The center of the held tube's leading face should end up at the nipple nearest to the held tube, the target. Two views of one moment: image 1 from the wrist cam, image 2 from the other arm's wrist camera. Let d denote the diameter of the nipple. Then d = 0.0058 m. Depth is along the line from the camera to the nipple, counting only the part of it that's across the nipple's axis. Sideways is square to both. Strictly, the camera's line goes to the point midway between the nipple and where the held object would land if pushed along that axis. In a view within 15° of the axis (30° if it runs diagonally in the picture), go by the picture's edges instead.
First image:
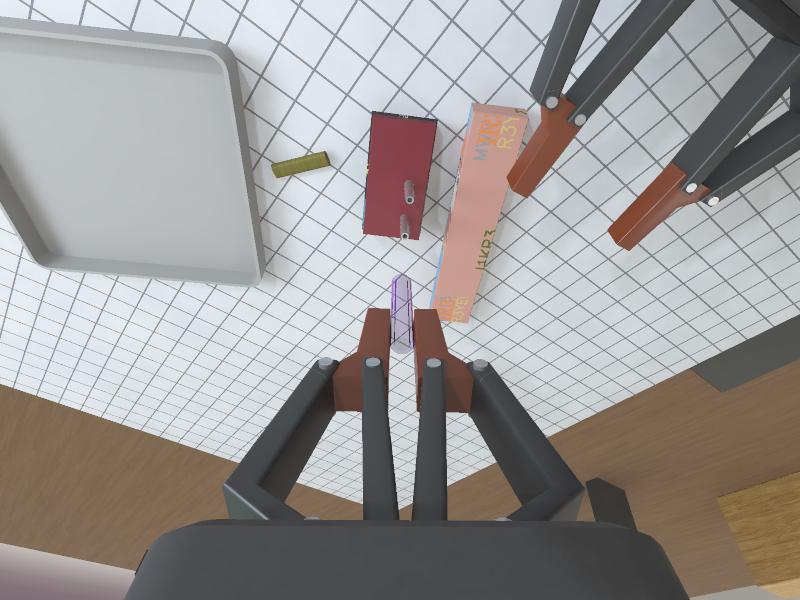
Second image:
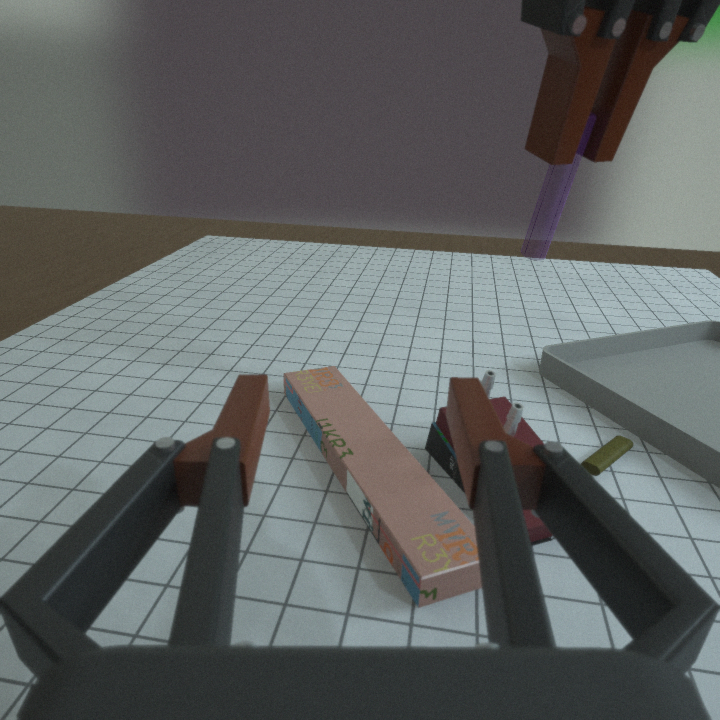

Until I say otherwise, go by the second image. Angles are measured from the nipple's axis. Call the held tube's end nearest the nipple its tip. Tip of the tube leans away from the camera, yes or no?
Yes
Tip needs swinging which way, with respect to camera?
Toward the camera.
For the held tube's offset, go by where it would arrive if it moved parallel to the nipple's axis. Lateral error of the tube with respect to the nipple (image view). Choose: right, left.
Right
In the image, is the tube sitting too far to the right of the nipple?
Yes
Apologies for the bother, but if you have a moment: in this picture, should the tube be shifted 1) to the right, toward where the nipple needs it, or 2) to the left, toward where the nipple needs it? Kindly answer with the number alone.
2
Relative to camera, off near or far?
Far
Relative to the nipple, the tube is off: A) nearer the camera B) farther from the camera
B
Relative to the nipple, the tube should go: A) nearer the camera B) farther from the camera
A
